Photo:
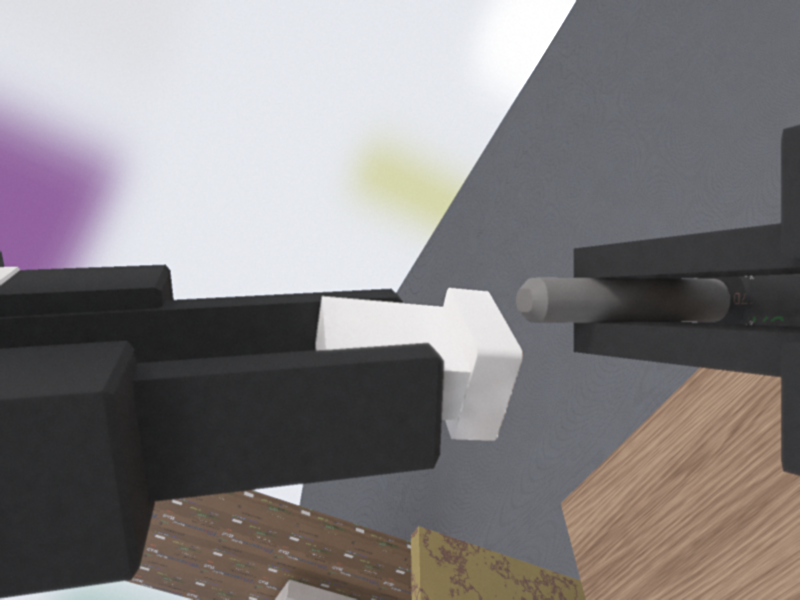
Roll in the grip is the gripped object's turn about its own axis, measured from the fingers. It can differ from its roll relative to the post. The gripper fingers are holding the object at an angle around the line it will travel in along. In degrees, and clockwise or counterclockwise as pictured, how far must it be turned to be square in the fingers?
11 degrees, counterclockwise

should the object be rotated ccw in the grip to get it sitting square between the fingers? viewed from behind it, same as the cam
yes

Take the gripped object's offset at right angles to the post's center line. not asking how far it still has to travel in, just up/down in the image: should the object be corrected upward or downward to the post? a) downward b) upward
b

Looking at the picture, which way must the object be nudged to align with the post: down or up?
Up

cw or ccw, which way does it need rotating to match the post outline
ccw

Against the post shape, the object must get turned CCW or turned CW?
CCW

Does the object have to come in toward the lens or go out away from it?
in

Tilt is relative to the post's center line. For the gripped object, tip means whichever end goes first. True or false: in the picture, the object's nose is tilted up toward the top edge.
False

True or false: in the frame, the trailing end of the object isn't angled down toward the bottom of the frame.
True
